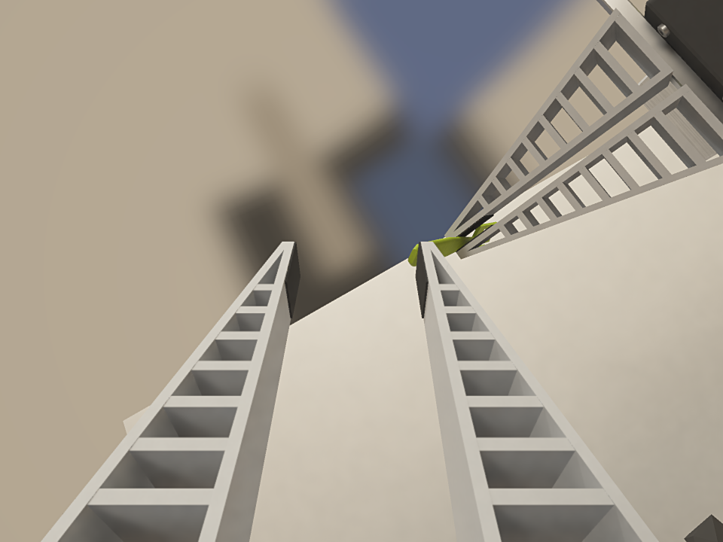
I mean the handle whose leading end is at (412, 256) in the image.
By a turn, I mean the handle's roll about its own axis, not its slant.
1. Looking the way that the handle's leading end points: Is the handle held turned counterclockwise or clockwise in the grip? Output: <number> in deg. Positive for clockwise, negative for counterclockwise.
27

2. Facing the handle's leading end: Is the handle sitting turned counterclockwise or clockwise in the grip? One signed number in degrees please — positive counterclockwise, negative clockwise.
27

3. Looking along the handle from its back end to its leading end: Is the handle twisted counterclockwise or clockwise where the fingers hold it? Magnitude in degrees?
clockwise, 27°
